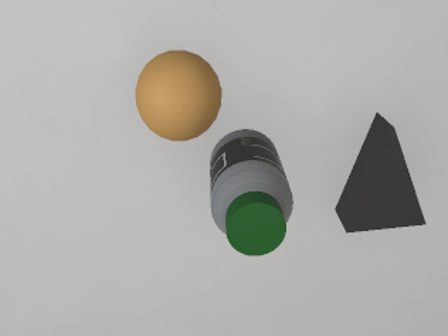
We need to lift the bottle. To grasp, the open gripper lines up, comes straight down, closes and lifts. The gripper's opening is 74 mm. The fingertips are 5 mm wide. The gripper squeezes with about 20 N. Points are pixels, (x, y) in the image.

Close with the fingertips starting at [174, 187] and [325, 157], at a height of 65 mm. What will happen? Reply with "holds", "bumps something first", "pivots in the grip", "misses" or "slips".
slips
